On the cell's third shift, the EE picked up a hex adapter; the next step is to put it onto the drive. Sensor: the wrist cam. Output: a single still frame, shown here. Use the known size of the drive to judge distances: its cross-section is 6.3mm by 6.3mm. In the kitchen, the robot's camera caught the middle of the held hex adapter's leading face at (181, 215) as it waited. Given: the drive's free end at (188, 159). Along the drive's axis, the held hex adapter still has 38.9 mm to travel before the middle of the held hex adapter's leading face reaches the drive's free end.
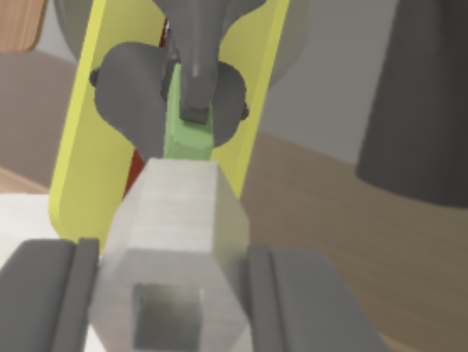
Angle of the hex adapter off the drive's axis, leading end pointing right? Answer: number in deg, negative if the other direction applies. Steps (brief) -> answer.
Leading end at (181, 215)
30 mm back along its center line: (168, 307)
If it were straight, that would be at (179, 309)
The difference has a component of 11.3 px left
At about 10.37 px/mm, that's 11.3 / 10.37 = 1.1 mm
Its tail end leans asin(1.1 / 30) = 2° that way, so its leading end points right
=> +2
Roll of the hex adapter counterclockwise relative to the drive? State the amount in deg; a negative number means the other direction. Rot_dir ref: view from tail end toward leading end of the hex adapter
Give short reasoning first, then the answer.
Across its leading end, its midline runs from (119, 212) to (244, 218)
Matched to the drive, that would run from (121, 200) to (242, 230)
So it's rolled about 11° counterclockwise
=> +11
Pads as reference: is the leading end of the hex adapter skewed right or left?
right
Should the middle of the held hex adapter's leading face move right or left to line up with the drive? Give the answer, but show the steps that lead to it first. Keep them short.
Leading end at (181, 215), drive at (188, 159)
Gap along the axis ≈ 38.9 mm
Pushed straight on, it lands at (183, 133)
Its miss has a component of 4.3 px left
Scale that way ≈ 6.96 px/mm
Offset = 4.3 / 6.96 = 0.6 mm
=> right
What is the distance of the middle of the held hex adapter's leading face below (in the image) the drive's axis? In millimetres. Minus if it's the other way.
-3.9
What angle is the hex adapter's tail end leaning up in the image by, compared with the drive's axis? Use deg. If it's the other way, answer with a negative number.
0
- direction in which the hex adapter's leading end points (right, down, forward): [0.05, -0.19, 0.98]
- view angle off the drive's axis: 15°
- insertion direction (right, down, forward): [0.01, -0.19, 0.98]
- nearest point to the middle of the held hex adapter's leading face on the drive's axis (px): (187, 247)
